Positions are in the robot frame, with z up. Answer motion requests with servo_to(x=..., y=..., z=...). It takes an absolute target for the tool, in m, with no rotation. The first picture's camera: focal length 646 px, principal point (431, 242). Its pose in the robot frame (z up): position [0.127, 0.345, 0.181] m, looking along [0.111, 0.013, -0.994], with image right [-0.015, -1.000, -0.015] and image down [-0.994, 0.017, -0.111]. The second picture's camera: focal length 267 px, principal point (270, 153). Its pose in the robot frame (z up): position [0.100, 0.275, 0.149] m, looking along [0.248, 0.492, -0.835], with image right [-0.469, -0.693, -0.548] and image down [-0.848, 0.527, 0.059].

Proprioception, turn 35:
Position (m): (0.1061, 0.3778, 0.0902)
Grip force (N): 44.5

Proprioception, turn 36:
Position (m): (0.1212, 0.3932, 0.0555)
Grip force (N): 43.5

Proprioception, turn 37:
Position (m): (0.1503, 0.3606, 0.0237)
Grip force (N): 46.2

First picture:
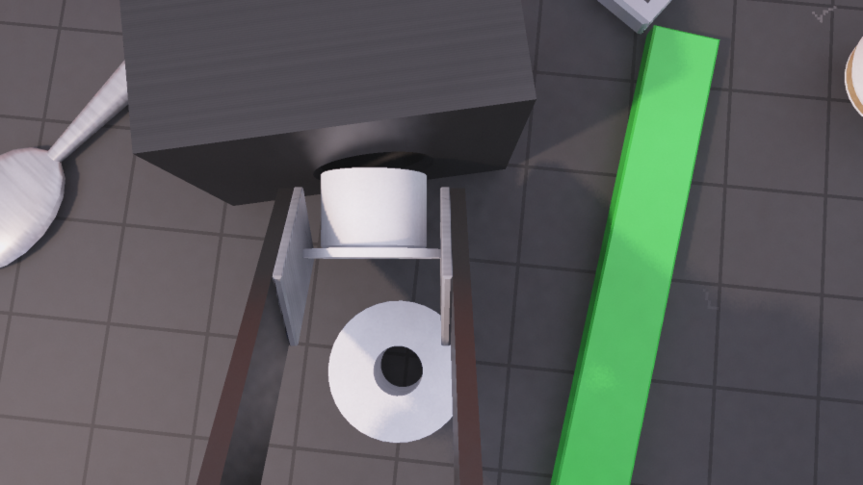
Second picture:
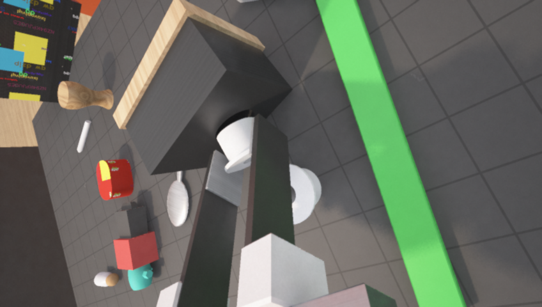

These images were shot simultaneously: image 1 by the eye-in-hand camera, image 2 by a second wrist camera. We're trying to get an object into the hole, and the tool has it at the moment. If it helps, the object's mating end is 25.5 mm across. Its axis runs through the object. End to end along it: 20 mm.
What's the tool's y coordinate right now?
0.3606

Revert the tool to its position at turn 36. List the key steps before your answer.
Now at (0.1503, 0.3606, 0.0237)
Move by (-0.0291, 0.0326, 0.0318)
x: 0.1503 - 0.0291 = 0.1212
y: 0.3606 + 0.0326 = 0.3932
z: 0.0237 + 0.0318 = 0.0555
So: servo_to(x=0.1212, y=0.3932, z=0.0555)

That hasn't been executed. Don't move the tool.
servo_to(x=0.1503, y=0.3606, z=0.0237)

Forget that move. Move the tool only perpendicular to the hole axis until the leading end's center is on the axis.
servo_to(x=0.1503, y=0.3606, z=0.0208)

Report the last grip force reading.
46.2 N
